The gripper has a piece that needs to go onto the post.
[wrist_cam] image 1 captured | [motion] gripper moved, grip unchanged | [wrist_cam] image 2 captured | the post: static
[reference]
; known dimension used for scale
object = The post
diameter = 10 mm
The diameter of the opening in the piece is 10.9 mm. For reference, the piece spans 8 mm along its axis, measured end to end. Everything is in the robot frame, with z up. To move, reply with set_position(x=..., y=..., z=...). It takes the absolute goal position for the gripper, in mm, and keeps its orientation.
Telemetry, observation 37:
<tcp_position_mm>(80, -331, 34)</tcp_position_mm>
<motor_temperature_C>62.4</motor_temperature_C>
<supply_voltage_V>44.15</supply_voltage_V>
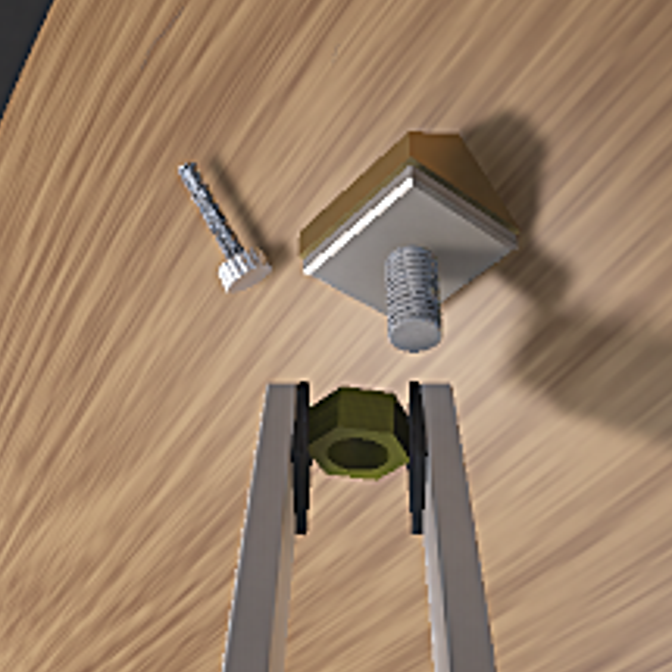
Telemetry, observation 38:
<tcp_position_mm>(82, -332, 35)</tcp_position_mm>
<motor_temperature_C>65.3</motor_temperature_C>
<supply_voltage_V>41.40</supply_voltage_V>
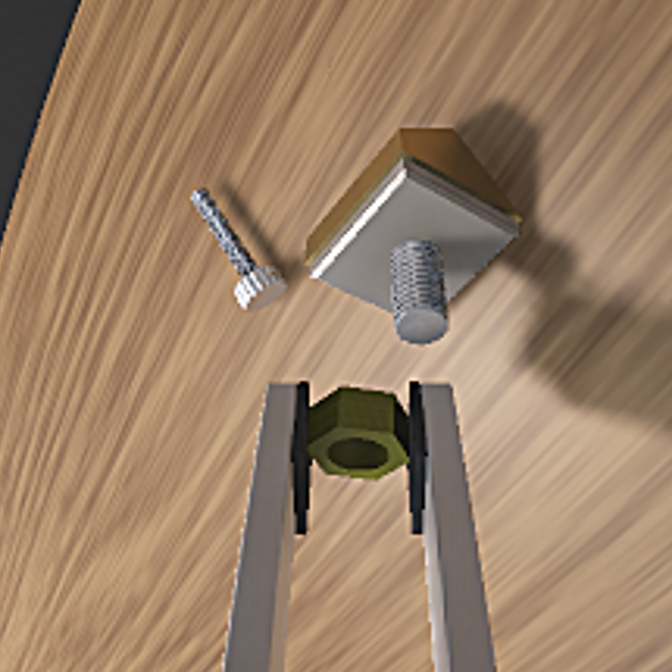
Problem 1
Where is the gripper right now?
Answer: (82, -332, 35)

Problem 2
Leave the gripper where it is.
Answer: set_position(x=82, y=-332, z=35)

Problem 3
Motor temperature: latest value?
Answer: 65.3 C
